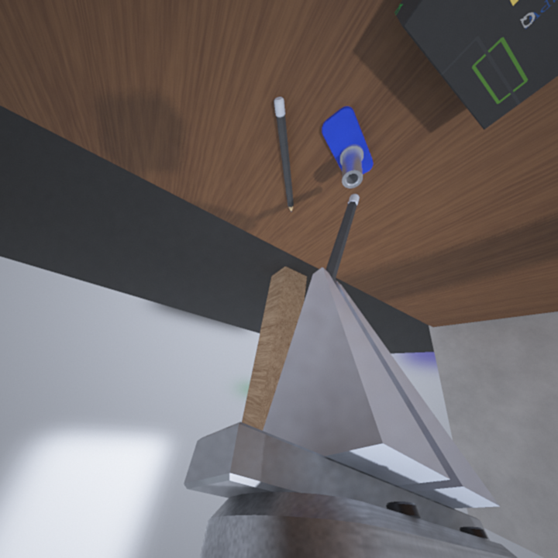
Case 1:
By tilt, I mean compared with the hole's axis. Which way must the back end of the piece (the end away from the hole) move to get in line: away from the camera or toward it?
Away from the camera

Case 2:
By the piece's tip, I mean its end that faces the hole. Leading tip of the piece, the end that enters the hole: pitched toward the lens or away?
Away

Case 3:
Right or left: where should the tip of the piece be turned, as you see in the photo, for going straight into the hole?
left

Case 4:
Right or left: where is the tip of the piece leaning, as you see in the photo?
right

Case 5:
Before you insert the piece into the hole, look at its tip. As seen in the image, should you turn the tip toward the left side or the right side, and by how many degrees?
The left side, 11 degrees

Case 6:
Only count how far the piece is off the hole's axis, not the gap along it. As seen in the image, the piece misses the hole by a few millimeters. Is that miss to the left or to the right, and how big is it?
To the right, 1 mm

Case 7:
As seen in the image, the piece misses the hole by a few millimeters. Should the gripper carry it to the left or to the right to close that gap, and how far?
To the left, 1 mm

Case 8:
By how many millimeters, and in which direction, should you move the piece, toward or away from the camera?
13 mm toward the camera

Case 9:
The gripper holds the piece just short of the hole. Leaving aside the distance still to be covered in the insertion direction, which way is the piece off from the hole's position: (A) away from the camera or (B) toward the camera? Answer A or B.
A
